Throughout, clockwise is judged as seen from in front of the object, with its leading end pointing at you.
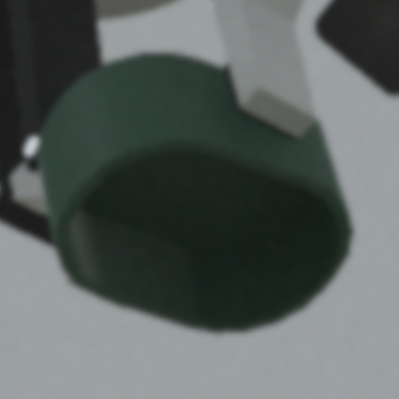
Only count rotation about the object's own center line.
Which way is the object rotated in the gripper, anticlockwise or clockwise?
anticlockwise
